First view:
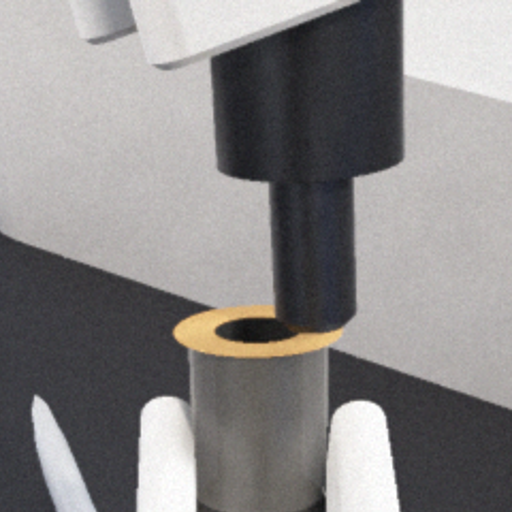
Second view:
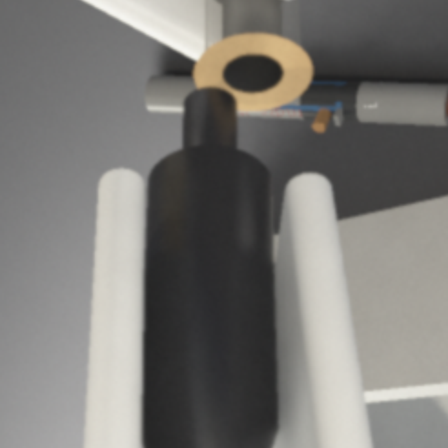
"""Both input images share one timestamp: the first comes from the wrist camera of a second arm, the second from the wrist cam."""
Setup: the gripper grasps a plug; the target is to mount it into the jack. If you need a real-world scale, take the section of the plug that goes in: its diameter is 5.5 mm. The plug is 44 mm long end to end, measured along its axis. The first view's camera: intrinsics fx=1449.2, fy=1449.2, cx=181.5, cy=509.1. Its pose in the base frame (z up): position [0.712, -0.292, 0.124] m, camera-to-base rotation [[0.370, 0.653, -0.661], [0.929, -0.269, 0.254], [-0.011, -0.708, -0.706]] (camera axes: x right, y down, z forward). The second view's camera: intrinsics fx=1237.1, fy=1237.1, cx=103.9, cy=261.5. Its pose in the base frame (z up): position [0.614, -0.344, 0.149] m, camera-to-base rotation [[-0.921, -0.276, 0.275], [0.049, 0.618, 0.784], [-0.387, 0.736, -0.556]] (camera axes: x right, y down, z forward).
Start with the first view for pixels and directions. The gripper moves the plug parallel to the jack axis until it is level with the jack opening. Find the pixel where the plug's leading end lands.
(316, 342)

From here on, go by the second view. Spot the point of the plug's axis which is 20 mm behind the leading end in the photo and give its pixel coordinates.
(208, 261)

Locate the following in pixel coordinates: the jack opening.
(252, 73)

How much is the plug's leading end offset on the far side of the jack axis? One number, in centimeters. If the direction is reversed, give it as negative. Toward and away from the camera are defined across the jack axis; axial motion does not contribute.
0.2

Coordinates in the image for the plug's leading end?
(210, 99)

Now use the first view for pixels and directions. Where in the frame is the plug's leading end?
(316, 324)

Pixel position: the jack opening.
(258, 330)

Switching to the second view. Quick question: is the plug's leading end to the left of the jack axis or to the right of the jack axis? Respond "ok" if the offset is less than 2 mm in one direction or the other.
Left

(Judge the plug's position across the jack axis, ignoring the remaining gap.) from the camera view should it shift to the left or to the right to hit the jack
to the right

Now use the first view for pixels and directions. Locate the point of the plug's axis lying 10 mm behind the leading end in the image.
(310, 176)

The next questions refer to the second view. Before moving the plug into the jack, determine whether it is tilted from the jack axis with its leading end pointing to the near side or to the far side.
Far side

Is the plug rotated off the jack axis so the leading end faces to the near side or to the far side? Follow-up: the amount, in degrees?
3 deg to the far side

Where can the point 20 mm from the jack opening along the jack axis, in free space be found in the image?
(255, 242)

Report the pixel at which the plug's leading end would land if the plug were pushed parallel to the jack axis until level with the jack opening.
(210, 89)

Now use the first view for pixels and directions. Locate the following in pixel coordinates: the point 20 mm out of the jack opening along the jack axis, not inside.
(254, 29)

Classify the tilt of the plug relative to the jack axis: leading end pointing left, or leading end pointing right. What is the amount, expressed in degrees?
2 deg right

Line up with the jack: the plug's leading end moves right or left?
Left

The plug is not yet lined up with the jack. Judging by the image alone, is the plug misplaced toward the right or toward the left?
Toward the right
